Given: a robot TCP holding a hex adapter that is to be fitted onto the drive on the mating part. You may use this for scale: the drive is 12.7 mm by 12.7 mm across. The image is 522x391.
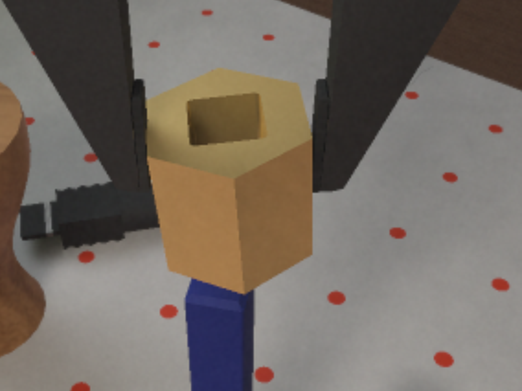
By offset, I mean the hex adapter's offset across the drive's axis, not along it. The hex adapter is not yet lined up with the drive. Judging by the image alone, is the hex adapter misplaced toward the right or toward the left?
Toward the right
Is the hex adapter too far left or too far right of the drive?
right
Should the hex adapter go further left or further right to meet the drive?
left
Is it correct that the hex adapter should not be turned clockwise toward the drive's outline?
No
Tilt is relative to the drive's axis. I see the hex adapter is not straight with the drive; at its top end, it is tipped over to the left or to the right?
It is tipped to the left.
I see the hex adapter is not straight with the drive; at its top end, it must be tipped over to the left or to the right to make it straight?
It must be tipped to the right.
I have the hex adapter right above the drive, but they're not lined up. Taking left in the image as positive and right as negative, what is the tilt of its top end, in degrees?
4°
